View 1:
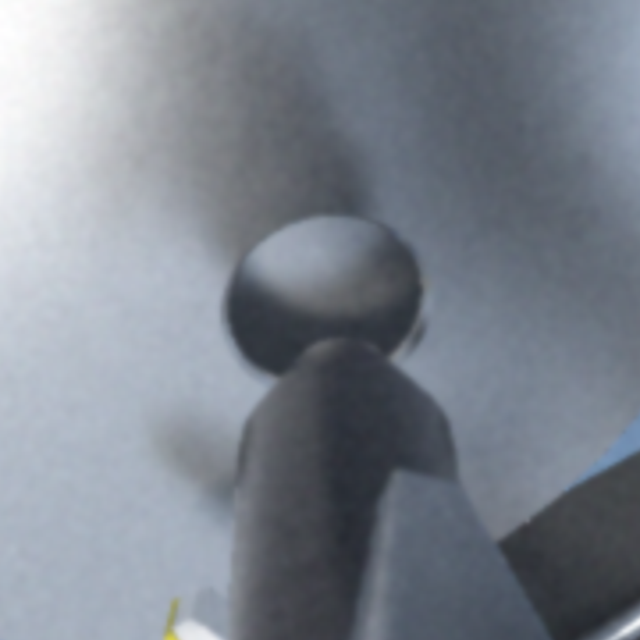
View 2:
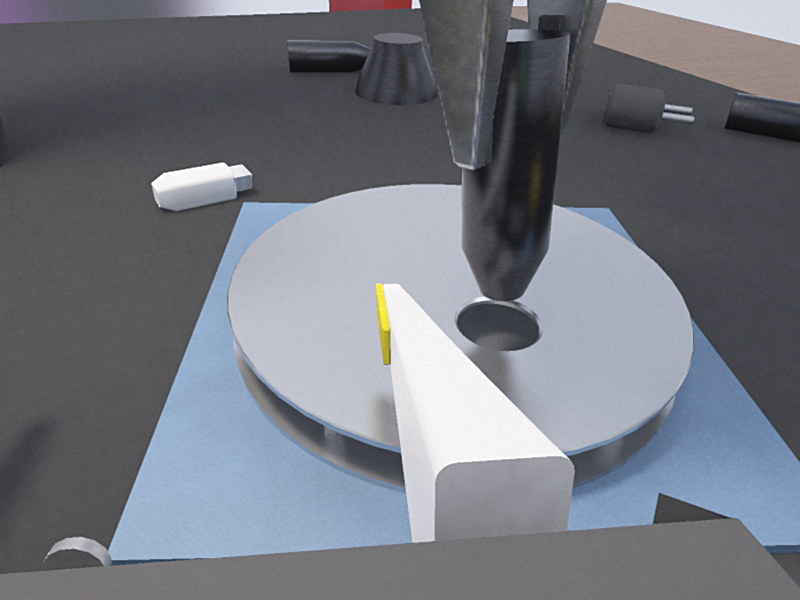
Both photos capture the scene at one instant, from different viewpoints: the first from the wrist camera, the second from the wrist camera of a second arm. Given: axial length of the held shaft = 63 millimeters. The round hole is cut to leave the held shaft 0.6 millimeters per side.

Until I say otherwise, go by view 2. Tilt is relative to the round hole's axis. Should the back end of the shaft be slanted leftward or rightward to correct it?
It should be slanted rightward.
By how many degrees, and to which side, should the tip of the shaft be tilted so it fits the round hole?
6° to the left
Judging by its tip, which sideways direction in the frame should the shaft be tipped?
Left
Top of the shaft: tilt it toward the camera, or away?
Toward
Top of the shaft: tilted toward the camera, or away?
Away
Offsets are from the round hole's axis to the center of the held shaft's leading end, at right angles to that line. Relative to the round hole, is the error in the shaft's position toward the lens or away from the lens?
Toward the lens
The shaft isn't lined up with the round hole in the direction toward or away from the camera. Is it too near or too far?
Too near
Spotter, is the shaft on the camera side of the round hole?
Yes
